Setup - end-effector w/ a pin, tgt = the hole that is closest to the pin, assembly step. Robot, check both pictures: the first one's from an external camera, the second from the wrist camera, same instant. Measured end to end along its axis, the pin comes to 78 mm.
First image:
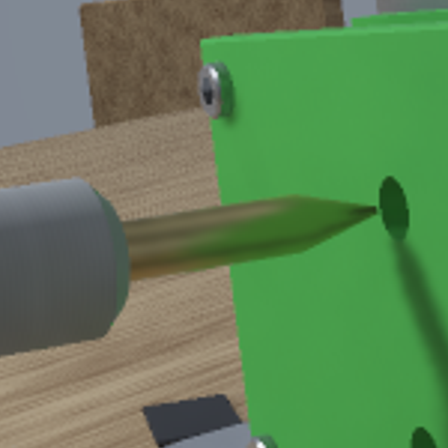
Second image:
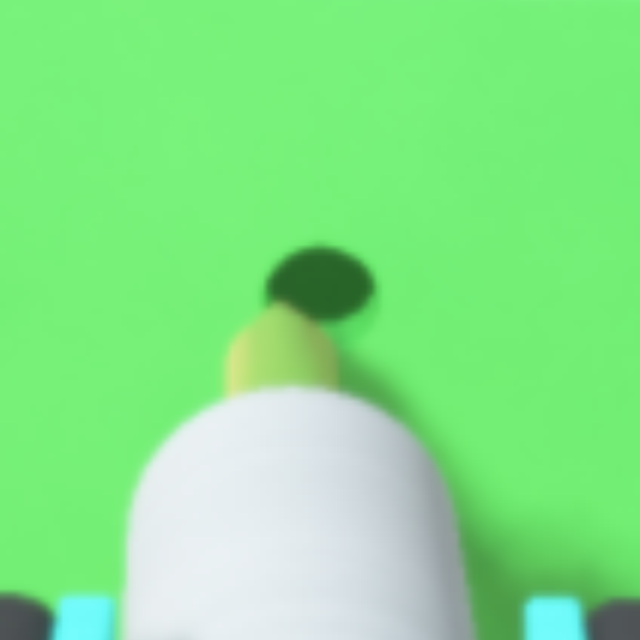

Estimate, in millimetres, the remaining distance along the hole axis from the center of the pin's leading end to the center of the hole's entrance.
0.9 mm
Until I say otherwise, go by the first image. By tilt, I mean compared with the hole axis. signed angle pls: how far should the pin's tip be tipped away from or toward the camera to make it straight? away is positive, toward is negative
-2°
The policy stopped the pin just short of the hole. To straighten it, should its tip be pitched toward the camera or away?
Its tip should be pitched toward the camera.
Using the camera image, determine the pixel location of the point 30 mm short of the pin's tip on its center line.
x=71, y=260
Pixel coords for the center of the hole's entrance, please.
x=393, y=208
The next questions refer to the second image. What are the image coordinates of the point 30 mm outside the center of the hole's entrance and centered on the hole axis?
x=318, y=555
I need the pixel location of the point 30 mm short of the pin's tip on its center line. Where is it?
x=293, y=552
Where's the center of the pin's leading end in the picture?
x=279, y=308
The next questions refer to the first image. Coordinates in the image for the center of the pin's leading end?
x=375, y=210
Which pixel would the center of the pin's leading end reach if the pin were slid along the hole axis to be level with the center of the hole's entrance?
x=384, y=208
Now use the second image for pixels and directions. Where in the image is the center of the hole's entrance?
x=321, y=300
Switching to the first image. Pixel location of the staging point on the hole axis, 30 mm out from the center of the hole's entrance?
x=85, y=266
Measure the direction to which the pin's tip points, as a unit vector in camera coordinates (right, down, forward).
[0.86, -0.10, 0.50]
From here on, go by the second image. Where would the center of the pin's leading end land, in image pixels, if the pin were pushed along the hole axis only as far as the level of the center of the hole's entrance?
x=280, y=302
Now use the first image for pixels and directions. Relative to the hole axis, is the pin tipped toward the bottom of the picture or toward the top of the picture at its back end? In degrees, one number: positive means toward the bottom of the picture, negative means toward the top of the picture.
-1
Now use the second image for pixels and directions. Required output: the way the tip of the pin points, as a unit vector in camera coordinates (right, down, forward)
[-0.11, -0.43, 0.90]
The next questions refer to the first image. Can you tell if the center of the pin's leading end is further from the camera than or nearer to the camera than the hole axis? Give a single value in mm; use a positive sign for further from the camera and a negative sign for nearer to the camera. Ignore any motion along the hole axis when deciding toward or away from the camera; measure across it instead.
2.1
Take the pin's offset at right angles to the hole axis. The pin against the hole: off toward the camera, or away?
away
